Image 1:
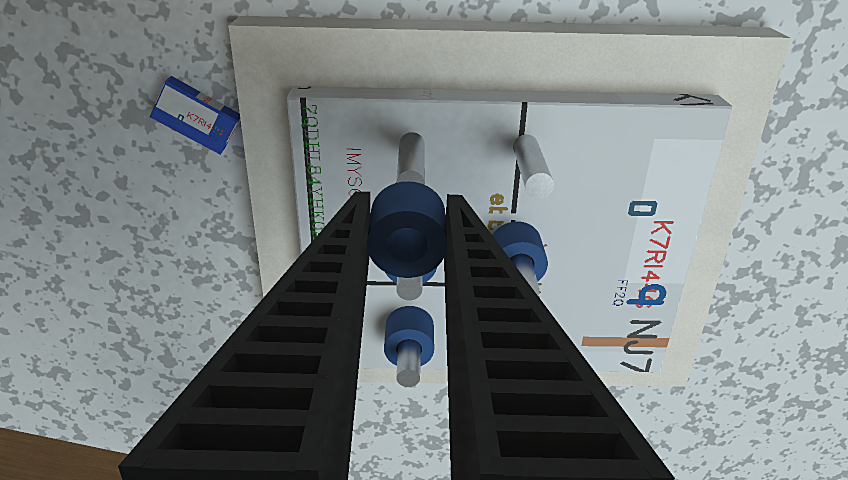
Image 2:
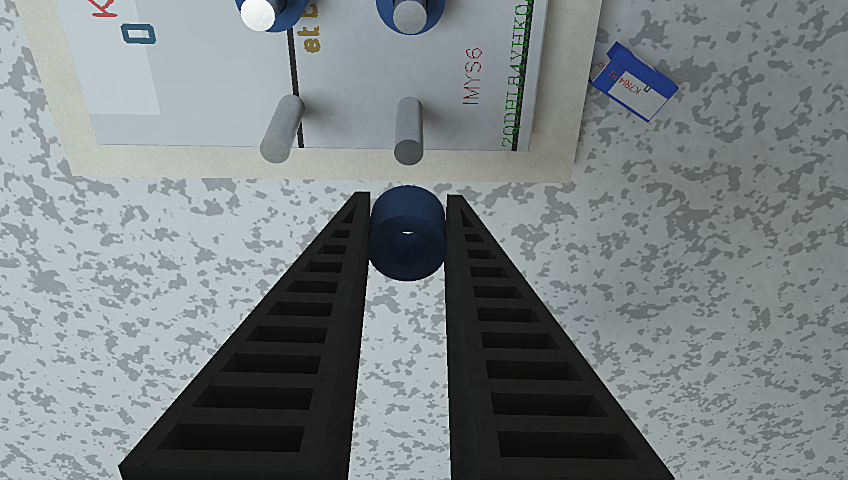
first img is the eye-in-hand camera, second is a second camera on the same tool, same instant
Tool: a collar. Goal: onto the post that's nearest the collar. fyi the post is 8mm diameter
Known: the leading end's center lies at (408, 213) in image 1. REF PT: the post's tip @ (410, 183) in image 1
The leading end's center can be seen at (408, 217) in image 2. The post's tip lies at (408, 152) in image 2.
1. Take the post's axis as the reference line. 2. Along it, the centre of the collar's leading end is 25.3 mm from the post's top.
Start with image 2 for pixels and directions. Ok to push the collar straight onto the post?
Not yet. Tilt the collar's back end 2 degrees away from the viewer, pivoting on its leading end. Move the collar 4.2 mm toward the viewer. Then slide it straight on.
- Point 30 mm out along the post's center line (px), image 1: (408, 238)
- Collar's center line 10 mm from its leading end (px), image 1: (407, 236)
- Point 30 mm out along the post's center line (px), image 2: (407, 213)
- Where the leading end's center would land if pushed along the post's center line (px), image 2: (409, 166)
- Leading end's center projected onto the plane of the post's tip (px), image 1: (410, 169)
